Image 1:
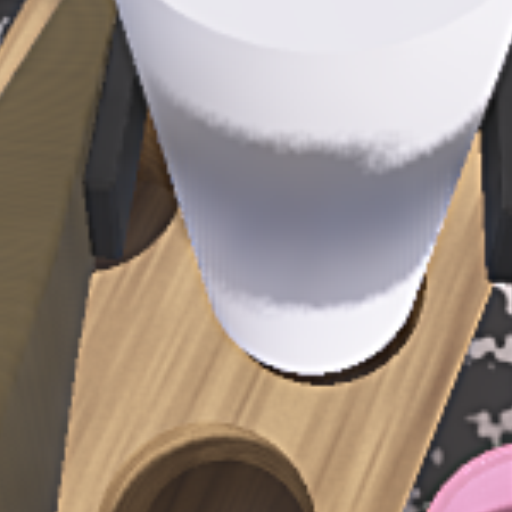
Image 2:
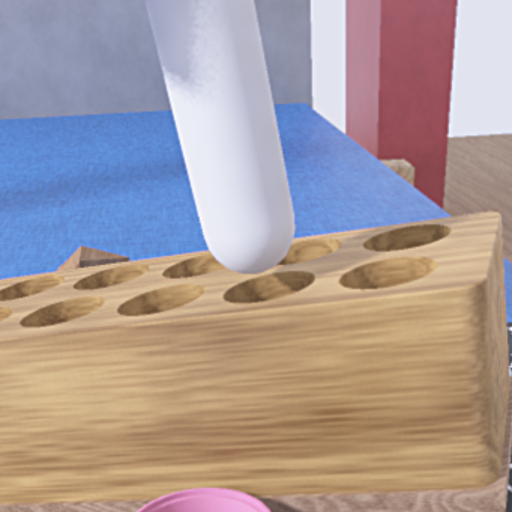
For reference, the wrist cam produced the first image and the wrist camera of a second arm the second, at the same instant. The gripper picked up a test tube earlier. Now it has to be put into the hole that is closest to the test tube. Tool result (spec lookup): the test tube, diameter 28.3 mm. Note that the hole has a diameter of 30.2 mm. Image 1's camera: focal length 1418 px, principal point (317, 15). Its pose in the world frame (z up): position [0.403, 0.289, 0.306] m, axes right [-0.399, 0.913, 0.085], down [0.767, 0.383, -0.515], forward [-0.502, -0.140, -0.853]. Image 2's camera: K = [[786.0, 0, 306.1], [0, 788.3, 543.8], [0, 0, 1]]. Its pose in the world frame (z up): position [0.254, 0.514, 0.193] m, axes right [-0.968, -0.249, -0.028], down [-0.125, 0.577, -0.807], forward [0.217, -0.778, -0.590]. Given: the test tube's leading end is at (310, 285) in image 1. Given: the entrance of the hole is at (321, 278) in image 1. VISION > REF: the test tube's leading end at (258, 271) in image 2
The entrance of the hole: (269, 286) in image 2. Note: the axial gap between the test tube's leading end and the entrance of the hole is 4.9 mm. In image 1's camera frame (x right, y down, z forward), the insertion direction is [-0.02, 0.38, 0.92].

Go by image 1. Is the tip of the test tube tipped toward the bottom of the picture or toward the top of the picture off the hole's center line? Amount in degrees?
0°
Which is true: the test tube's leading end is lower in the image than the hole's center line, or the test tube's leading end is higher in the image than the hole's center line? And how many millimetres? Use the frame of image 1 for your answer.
lower, 2.0 mm
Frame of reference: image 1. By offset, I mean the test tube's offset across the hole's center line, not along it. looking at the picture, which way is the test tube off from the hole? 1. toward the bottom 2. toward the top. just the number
1
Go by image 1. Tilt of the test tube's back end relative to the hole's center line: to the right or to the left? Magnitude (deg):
0°
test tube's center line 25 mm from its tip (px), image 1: (312, 244)
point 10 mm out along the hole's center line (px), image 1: (323, 263)
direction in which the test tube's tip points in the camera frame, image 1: [-0.01, 0.38, 0.92]
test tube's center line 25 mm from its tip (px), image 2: (240, 186)
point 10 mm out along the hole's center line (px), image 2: (262, 254)
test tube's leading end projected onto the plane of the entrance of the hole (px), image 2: (262, 286)
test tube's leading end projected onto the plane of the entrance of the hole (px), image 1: (310, 292)
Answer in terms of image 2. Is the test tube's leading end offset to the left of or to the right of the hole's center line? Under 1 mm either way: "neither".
left
